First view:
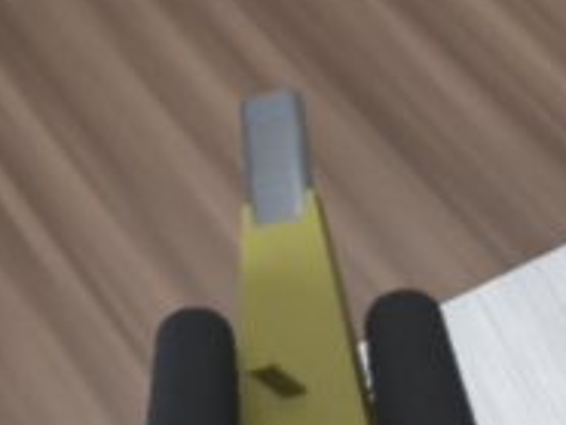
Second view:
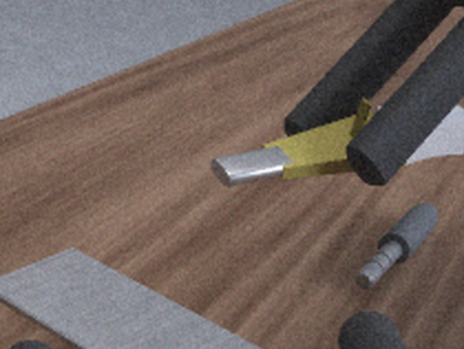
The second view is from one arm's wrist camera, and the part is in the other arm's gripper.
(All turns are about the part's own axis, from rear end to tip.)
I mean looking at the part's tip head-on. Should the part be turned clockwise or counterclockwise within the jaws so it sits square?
counterclockwise
